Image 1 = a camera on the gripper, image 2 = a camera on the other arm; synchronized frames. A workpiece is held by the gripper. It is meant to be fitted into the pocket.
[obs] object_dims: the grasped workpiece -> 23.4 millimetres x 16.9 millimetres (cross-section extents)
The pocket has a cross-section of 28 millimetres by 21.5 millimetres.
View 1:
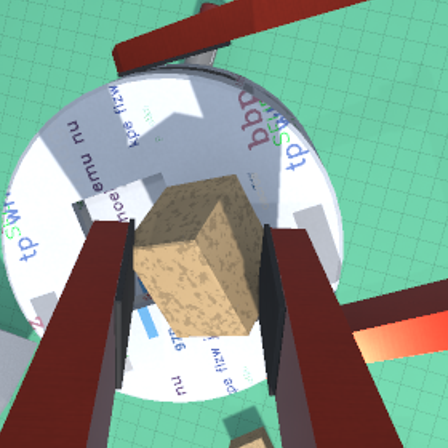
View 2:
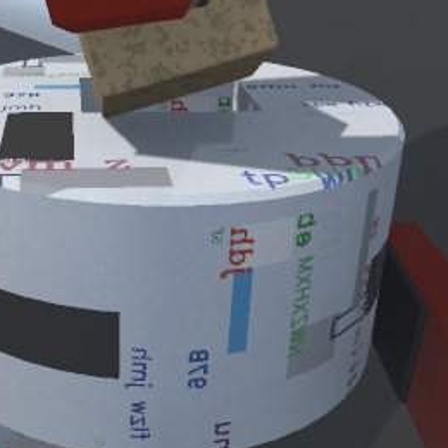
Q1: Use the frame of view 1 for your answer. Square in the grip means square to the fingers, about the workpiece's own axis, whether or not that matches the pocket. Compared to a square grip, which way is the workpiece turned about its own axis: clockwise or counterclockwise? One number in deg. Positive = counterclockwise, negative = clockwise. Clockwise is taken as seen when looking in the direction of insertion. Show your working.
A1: Across its leading end, its midline runs from (200,179) to (247,267)
Square in the fingers, that would run from (229,181) to (221,263)
So it's rolled about 31° counterclockwise
Answer: 31
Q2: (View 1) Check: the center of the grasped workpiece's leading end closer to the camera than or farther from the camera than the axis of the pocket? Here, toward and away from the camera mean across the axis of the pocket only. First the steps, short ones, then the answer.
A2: View 1: leading end at (224,224), pocket at (138,246)
View 2: leading end at (184,85), pocket at (164,93)
Let g be the gap along the axis, d the offset away from view 1's camera, and s the offset to the right in view 1
s ≈ 16.1 mm
In view 1 it looks -12.0 mm out along the axis: 0.34 g + 0.93 d - 0.14 s = -12.0
In view 2 it looks 1.1 mm out along the axis: 0.96 g + 0.14 d - 0.23 s = 1.1
Solving: g = 6.9 mm, d = -13.0 mm
Answer: closer
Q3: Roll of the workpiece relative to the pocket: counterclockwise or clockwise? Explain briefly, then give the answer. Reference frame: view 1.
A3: Across its leading end, its midline runs from (200,179) to (247,267)
Matched to the pocket, that would run from (201,179) to (246,267)
So it's rolled about 2° counterclockwise
Answer: counterclockwise
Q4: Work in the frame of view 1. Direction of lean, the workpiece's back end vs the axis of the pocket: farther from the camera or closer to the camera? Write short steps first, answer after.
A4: If it were straight, the workpiece would be seen about 16° from end-on
It's seen about 46° from end-on
Its back end leans 46 - 16 = 30° farther from the camera, so its leading end points closer to the camera
Answer: farther
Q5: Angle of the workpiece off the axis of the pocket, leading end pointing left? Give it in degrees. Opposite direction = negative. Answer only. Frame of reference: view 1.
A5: -11
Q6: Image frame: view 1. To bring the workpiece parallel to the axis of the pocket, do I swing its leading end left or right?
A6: left
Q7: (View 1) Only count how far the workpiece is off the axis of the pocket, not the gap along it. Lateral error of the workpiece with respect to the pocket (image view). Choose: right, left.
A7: Right
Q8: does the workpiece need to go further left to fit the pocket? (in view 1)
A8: yes
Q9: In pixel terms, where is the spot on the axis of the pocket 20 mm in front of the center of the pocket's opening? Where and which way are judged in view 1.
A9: (122,277)
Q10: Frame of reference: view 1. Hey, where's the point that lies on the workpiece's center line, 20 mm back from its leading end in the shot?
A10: (186,290)
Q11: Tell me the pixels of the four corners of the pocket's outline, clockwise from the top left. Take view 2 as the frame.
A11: (79,77), (234,76), (262,111), (81,113)
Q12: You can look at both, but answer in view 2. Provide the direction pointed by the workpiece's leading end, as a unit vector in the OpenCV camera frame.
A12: [0.29, 0.96, -0.05]
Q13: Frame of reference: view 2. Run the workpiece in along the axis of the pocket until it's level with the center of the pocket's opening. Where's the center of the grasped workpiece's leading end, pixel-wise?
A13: (182,132)
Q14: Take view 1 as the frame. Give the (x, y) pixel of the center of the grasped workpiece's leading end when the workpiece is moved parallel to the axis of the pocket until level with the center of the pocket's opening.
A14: (226,216)
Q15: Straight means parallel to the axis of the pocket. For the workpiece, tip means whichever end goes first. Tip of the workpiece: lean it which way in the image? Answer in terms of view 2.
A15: Left
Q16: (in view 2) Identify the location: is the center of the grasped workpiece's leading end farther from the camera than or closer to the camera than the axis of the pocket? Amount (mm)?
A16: closer, 20.4 mm
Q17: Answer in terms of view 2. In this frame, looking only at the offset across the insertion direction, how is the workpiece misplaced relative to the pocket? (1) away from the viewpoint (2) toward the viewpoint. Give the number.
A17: 2
